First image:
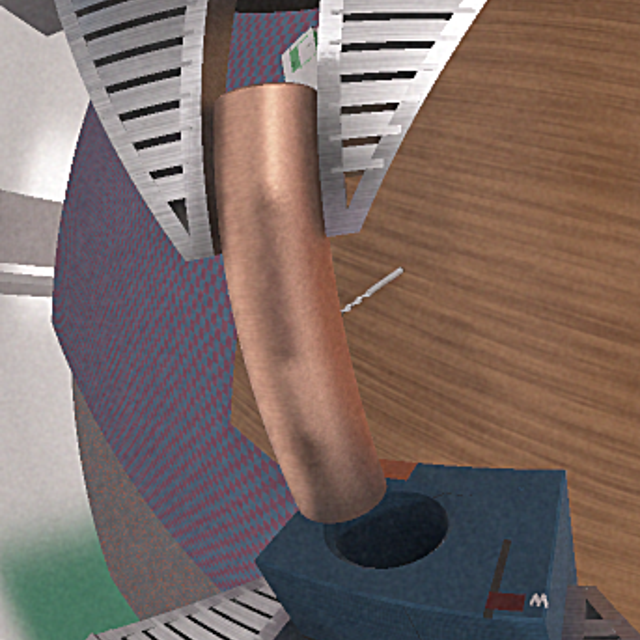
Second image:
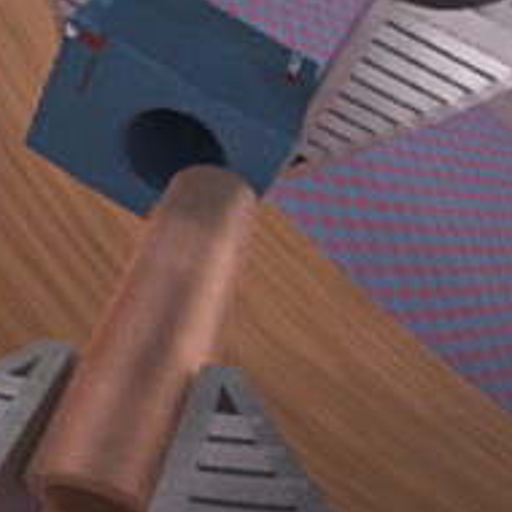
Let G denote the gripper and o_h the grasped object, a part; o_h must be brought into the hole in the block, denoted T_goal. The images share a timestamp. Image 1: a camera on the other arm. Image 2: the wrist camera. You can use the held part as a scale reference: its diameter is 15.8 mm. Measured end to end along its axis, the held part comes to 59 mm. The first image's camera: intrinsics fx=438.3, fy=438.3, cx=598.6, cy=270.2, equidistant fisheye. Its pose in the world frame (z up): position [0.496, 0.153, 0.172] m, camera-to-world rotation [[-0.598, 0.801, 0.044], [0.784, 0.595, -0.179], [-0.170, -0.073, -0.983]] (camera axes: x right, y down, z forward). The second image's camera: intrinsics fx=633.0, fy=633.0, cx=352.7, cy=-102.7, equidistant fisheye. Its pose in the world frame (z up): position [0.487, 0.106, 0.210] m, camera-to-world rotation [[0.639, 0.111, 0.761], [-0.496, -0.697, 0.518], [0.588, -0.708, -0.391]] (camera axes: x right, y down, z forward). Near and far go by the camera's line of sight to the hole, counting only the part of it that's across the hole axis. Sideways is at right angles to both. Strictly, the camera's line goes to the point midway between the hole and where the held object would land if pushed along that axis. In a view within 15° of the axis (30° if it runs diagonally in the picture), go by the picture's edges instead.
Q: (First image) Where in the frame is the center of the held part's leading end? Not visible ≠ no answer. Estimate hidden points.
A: [341, 492]

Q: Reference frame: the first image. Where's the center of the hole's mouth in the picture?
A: [387, 520]

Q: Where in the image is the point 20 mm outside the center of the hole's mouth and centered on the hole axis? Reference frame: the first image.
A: [351, 401]

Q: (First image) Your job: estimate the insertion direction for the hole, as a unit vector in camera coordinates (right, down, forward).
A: [0.04, 0.98, 0.17]

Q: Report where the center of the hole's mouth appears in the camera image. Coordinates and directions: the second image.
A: [170, 158]

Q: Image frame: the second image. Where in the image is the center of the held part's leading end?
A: [212, 203]

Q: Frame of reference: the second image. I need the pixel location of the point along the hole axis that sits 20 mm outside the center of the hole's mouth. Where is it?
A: [128, 229]

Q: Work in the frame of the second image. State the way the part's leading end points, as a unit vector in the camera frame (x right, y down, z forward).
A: [0.03, -0.15, 0.99]

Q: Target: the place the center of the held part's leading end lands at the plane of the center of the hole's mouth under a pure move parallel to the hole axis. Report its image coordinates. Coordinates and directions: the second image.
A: [214, 199]

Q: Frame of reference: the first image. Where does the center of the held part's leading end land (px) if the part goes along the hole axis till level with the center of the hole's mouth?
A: [343, 498]

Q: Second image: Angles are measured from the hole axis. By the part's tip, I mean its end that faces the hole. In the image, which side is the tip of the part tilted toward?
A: Left

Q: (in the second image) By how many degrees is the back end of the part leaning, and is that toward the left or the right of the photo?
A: 2°, toward the right.

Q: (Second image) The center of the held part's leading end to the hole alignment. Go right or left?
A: left

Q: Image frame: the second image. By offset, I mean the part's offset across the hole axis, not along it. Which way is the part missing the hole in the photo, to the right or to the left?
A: It's missing it to the right.

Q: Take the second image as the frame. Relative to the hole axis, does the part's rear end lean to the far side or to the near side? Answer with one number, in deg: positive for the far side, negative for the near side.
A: -1

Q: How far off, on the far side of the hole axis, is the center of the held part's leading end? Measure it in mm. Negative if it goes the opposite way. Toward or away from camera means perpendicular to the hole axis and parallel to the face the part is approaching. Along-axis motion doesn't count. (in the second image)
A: 3

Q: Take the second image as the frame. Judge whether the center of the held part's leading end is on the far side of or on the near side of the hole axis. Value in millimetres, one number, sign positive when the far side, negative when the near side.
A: 3
